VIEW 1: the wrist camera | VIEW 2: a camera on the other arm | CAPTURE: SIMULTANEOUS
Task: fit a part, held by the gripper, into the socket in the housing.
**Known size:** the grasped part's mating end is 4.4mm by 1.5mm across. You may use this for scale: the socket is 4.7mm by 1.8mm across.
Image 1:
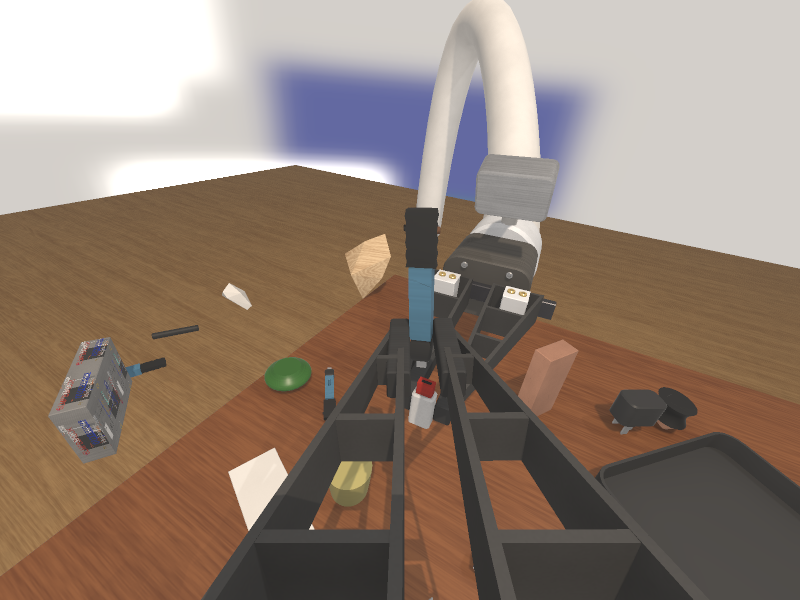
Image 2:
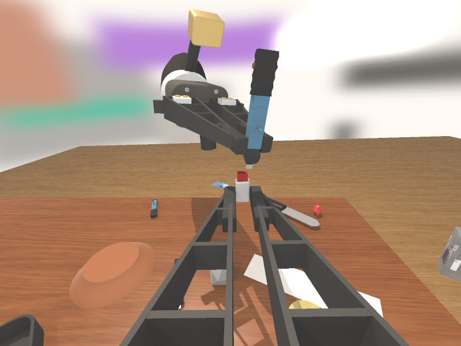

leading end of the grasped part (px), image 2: (248, 168)

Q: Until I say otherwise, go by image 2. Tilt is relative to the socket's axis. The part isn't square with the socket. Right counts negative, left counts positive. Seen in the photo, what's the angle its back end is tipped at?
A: -7°

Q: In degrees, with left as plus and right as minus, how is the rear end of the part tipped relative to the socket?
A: -7°
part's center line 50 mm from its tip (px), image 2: (261, 90)
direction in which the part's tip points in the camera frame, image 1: [0.02, 0.91, 0.41]

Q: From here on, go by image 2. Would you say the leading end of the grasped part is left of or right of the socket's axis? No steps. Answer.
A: right

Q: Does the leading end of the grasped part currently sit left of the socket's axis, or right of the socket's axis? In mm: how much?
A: right, 4.6 mm
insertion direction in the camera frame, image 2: [0.03, 0.88, 0.47]
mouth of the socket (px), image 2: (242, 172)
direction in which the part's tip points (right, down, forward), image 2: [-0.10, 0.88, 0.47]

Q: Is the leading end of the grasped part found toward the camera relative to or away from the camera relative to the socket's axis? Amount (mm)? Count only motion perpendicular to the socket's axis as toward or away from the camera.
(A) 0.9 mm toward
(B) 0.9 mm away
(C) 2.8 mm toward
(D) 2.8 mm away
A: C
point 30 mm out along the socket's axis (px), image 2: (242, 131)
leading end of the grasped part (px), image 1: (421, 366)
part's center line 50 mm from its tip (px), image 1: (421, 260)
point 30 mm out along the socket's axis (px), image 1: (436, 325)
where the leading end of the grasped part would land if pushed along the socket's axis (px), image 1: (420, 375)
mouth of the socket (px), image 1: (426, 382)
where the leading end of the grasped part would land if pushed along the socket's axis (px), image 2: (248, 174)

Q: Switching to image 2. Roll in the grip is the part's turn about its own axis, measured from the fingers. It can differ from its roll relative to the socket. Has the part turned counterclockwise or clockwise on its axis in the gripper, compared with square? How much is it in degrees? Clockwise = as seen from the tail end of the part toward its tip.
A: Can't tell exactly from this view: probably between 21° clockwise and 14° counterclockwise. I'd look again from closer, or from another side.

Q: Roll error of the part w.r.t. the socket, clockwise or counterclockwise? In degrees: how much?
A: Hard to tell from this view: probably between 3° counterclockwise and 38° counterclockwise. A closer look or another angle would help.

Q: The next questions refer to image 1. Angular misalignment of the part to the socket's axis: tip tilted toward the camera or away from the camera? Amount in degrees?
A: toward, 1°

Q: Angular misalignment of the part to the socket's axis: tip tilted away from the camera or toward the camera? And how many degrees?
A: toward, 1°
